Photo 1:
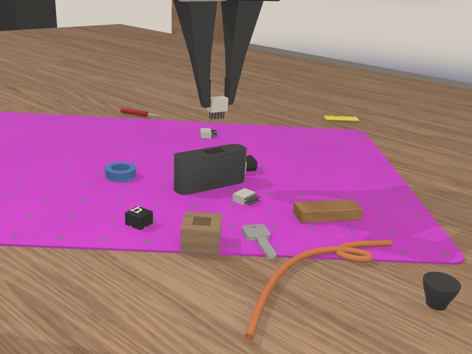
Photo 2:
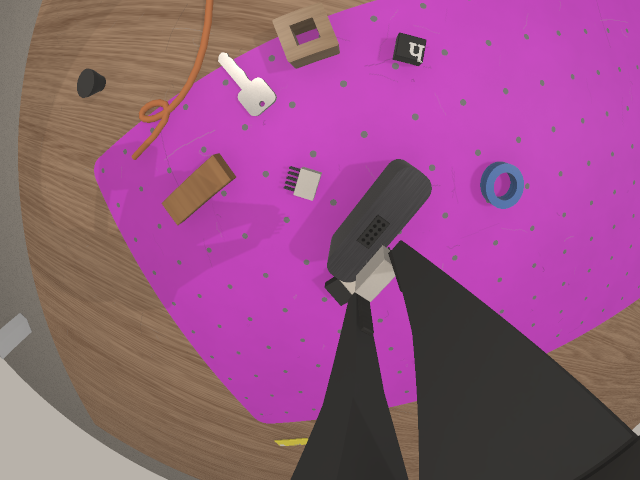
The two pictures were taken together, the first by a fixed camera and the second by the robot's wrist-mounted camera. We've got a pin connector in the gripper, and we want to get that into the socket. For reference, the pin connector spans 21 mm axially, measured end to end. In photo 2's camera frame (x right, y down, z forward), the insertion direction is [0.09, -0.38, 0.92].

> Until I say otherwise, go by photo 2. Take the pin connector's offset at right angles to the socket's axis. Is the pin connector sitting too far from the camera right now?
No
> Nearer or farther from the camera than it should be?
nearer
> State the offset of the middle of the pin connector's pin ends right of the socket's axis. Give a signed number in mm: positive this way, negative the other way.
-1
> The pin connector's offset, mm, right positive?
-1 mm
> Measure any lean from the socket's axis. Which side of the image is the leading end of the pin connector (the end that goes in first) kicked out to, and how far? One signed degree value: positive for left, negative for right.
-3°
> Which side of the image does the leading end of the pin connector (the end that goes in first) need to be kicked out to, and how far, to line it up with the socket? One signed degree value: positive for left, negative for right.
3°
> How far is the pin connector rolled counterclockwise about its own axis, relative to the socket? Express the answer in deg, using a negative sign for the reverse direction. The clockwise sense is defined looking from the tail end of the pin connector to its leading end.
1
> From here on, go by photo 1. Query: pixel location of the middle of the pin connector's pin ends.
(216, 118)
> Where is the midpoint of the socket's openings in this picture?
(214, 150)
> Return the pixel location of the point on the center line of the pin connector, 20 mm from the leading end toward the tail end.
(218, 98)
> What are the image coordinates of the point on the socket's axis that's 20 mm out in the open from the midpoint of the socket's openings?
(215, 131)
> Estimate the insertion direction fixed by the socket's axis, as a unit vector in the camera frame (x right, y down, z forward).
[-0.06, 0.92, 0.39]
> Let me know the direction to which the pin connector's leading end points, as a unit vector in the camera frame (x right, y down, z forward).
[-0.10, 0.91, 0.40]
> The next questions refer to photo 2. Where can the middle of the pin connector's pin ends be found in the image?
(376, 257)
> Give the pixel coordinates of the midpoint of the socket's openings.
(373, 232)
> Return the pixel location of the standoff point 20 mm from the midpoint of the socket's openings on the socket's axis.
(376, 247)
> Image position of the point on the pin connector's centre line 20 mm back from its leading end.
(377, 280)
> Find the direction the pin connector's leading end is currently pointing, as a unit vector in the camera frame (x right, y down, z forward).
[0.14, -0.38, 0.91]
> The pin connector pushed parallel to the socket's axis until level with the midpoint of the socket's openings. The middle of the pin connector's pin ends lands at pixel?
(371, 230)
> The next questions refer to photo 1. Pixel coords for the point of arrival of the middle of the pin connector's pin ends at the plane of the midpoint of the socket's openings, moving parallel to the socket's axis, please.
(215, 150)
